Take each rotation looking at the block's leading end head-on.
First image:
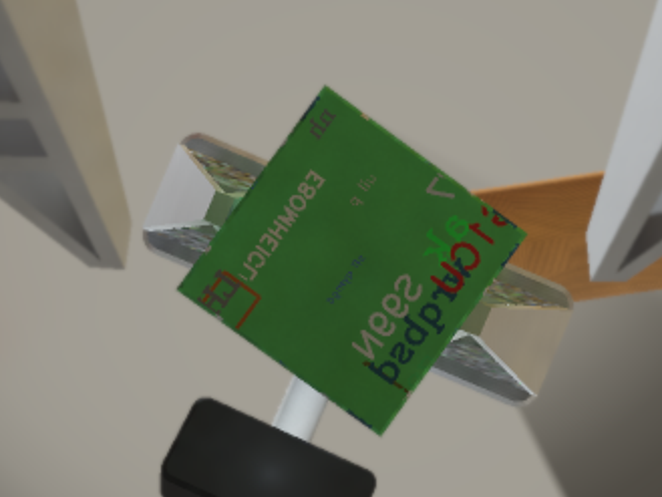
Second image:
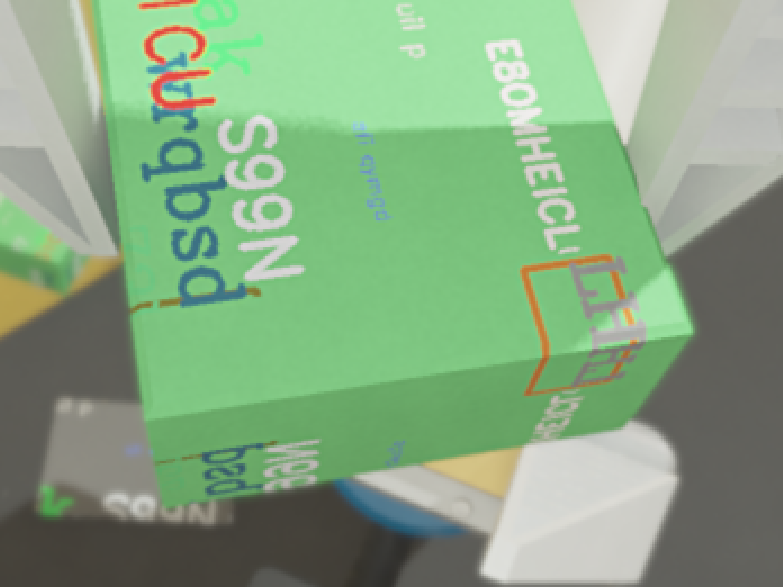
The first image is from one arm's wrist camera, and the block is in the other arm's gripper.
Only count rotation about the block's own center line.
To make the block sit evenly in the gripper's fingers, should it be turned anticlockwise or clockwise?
anticlockwise
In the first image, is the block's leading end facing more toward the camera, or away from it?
toward
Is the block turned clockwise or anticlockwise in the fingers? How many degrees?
clockwise, 12.9 degrees
